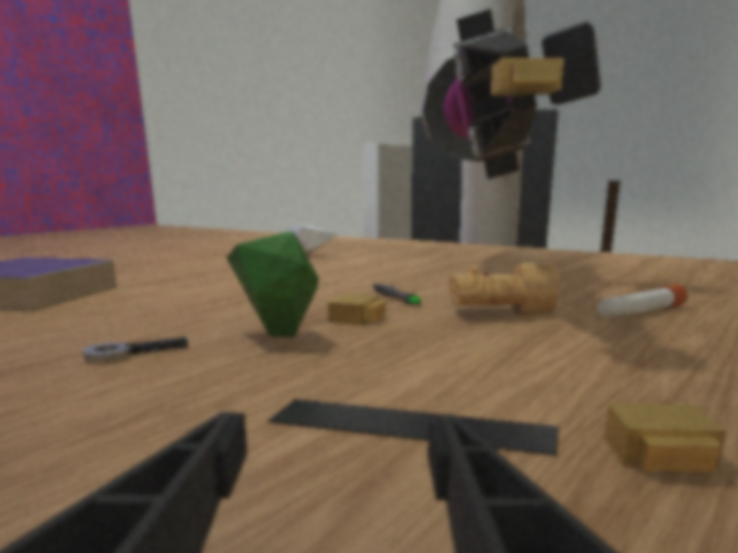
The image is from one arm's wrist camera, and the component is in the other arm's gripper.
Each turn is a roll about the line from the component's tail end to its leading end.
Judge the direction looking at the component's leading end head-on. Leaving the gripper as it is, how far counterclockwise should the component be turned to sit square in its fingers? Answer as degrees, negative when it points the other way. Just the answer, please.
15.0

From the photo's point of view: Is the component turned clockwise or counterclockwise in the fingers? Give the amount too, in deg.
Clockwise, 15.0 deg

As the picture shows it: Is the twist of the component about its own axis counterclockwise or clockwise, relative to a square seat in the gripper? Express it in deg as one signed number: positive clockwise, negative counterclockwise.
15.0
